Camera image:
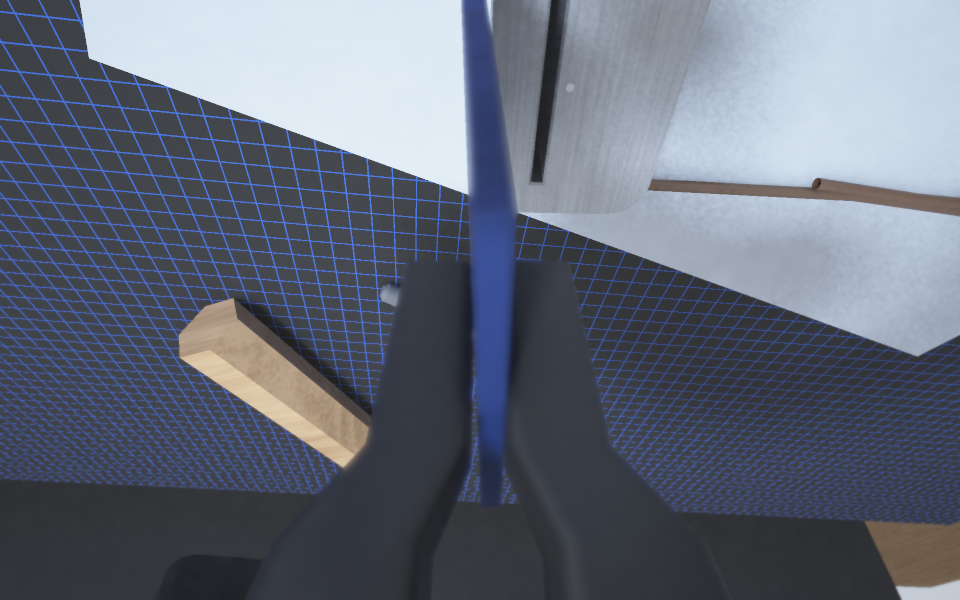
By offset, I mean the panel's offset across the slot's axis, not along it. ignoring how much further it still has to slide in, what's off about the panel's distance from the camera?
it's too close
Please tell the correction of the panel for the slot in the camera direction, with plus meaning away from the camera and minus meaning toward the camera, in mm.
+8 mm
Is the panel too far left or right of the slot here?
left
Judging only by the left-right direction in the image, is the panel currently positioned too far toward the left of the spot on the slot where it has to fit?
Yes
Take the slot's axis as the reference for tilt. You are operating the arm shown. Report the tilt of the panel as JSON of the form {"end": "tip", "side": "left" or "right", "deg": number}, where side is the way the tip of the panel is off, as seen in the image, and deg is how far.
{"end": "tip", "side": "left", "deg": 3.0}
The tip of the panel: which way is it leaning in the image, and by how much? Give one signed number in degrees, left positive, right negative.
3.0°
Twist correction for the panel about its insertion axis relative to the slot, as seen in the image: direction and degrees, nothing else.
clockwise 1.6°
